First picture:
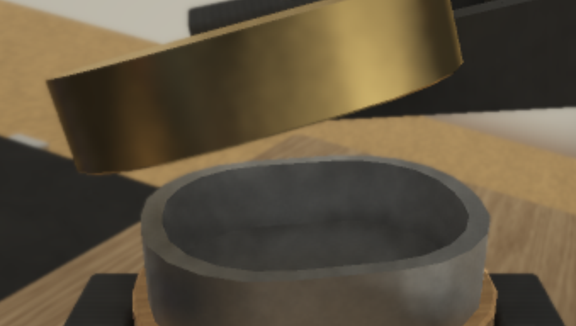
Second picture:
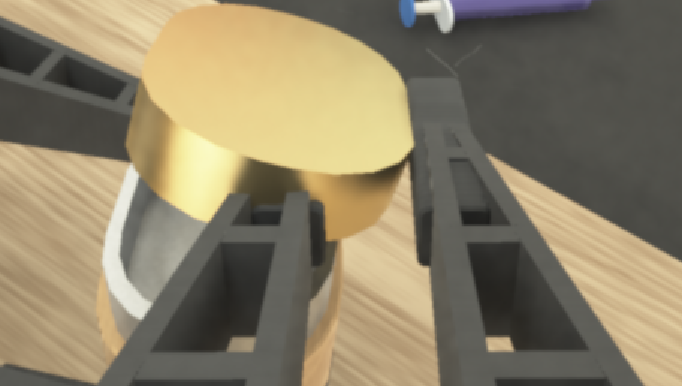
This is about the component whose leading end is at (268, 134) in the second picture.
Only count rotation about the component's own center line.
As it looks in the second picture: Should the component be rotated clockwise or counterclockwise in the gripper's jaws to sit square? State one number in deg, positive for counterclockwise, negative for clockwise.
-3

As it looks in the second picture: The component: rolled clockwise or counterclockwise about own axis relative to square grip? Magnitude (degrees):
Counterclockwise, 3 degrees

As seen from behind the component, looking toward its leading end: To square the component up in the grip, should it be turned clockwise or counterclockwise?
Clockwise
